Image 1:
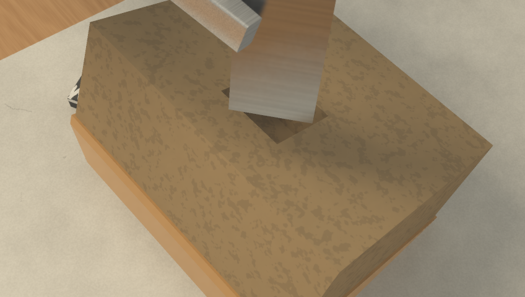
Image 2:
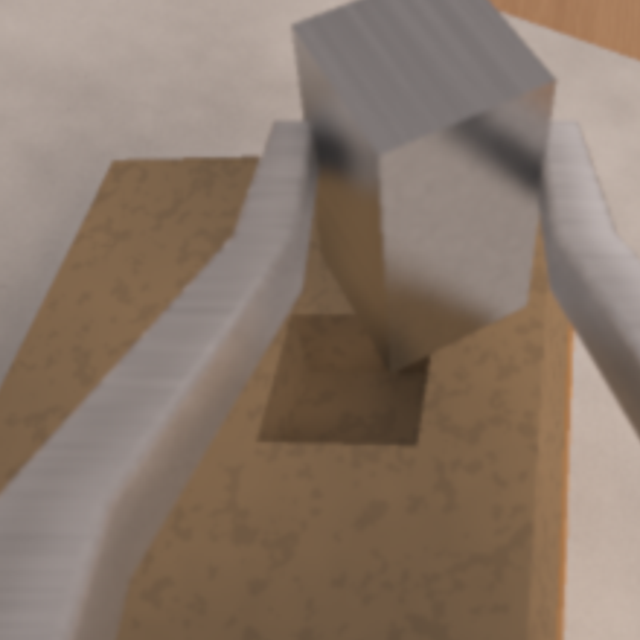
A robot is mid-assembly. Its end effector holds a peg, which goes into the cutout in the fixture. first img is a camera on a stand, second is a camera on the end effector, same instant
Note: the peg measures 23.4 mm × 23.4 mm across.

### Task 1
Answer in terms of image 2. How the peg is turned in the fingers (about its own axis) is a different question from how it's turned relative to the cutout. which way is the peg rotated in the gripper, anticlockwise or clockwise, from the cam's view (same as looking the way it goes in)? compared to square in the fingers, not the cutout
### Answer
anticlockwise
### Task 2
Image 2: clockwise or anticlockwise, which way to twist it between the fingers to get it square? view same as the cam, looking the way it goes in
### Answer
clockwise
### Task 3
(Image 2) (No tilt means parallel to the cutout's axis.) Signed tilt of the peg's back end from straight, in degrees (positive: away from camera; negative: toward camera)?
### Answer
-12°
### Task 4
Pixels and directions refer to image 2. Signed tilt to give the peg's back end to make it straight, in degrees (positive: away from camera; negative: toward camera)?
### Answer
+12°
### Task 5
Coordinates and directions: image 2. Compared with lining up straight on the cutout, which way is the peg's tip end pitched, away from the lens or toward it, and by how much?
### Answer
Away from the lens, 12°
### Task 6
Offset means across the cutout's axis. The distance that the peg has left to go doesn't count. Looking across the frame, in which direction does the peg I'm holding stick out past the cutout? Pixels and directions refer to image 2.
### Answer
To the right.
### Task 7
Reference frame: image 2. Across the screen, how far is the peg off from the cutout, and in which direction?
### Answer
15 mm to the right
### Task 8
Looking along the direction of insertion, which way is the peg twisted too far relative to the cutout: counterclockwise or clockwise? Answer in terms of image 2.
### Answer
counterclockwise
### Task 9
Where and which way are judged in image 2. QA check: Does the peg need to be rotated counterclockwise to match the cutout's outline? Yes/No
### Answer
No
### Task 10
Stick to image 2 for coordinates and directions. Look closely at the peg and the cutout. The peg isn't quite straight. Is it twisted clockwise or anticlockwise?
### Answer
anticlockwise
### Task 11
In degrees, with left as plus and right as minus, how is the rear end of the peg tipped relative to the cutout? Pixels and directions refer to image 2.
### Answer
-6°
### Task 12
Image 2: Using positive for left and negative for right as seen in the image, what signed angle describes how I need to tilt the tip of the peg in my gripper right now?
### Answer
-6°
